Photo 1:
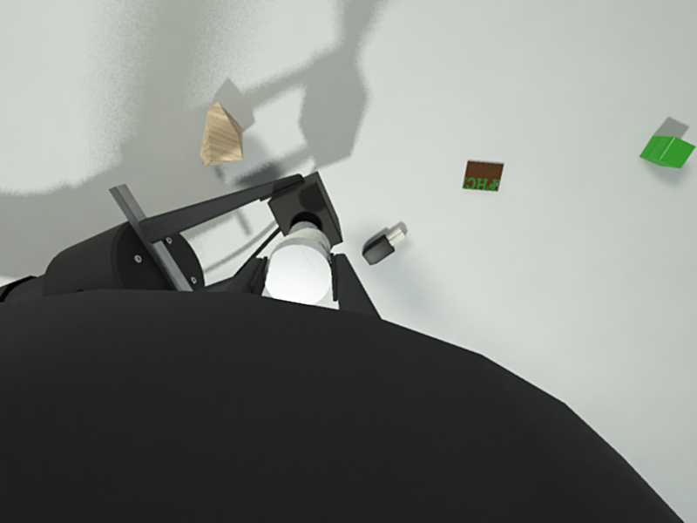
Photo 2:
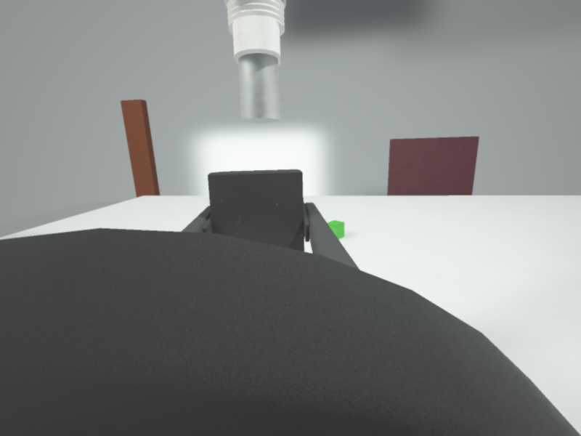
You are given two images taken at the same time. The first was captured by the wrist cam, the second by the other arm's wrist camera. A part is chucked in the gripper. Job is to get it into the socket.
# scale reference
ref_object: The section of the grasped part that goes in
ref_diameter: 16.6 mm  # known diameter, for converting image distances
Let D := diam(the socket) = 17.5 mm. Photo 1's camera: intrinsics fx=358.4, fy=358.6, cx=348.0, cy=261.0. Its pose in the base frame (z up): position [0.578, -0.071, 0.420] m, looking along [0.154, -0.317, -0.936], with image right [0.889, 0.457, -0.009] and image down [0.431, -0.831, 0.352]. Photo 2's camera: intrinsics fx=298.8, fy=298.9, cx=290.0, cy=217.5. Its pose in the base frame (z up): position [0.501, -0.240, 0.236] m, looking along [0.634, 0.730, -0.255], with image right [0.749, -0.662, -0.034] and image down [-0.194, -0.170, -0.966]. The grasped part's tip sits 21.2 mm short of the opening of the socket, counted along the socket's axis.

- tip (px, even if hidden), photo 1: [304, 237]
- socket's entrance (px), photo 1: [306, 227]
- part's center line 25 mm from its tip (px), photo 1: [302, 251]
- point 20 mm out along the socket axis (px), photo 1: [304, 236]
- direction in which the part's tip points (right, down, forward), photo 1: [-0.07, -0.33, 0.94]
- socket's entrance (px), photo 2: [263, 170]
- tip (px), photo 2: [260, 120]
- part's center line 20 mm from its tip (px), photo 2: [258, 71]
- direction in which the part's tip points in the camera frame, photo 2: [0.03, 0.98, 0.18]
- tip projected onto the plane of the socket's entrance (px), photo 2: [263, 170]
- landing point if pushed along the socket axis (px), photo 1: [306, 227]

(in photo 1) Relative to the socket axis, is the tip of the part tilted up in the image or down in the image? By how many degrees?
0°
